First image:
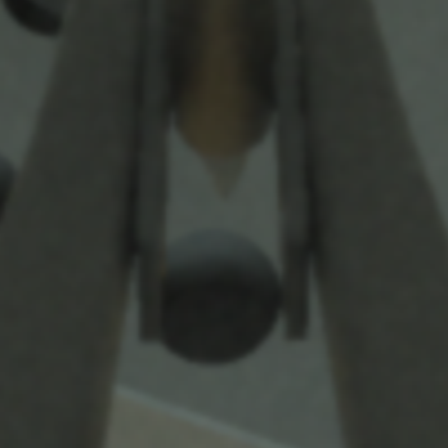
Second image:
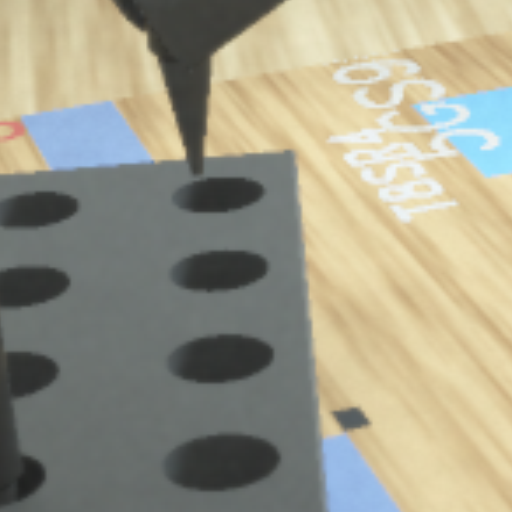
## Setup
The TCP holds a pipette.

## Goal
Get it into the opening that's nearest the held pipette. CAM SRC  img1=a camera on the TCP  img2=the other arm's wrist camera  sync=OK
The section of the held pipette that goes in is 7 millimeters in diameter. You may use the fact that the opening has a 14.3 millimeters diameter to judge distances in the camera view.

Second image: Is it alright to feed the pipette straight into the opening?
Yes. It's lined up and straight, so guide it straight in.
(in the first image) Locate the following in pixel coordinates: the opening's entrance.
[212, 295]
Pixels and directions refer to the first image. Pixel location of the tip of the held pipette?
[225, 192]
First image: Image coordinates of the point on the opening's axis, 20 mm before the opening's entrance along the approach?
[209, 216]
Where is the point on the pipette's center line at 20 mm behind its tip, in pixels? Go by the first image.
[222, 93]
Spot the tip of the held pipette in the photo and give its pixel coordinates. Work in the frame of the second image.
[197, 174]
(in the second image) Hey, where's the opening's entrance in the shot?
[219, 358]
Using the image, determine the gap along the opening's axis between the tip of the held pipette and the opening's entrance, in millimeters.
25.4 mm
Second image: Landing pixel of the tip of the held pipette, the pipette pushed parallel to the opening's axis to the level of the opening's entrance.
[215, 354]
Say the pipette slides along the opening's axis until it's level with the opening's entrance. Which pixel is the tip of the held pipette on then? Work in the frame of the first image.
[227, 295]
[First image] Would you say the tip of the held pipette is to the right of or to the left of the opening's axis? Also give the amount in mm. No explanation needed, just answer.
right, 1.5 mm
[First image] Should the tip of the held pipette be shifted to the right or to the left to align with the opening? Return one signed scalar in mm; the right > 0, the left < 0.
-1.5
